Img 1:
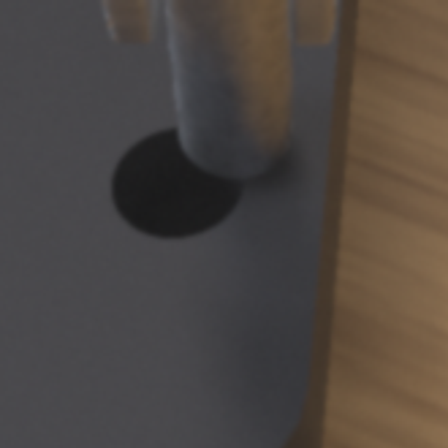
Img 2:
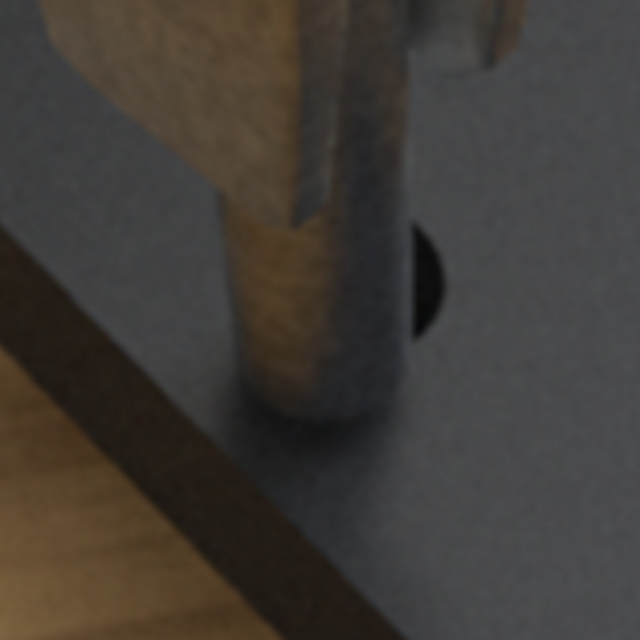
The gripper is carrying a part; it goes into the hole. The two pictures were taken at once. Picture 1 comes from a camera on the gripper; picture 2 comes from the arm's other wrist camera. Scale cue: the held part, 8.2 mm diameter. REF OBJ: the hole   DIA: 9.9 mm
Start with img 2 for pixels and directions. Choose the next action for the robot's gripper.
Tilt the part's rear end 5° right and 3° away from the camera, pivoting on its tip. Shift the part 5.4 mm away from the camera. Then guide it straight in.
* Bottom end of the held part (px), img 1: (236, 130)
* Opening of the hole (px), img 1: (178, 182)
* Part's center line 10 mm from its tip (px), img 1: (230, 39)
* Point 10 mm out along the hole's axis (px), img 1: (152, 91)
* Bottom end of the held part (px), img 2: (323, 345)
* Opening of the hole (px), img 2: (341, 276)
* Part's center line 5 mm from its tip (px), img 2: (319, 276)
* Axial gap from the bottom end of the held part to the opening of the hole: 1.6 mm
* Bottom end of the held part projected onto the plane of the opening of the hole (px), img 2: (321, 367)
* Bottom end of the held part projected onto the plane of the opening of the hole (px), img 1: (239, 144)
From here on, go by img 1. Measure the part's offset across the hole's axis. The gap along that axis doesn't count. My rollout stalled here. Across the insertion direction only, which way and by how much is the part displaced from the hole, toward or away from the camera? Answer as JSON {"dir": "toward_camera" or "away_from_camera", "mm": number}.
{"dir": "away_from_camera", "mm": 2.1}
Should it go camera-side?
Yes.
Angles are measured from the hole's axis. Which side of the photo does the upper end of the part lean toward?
The right.
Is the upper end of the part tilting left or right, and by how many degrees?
Right, 5 degrees
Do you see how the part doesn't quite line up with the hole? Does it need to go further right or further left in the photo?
It needs to go further left.
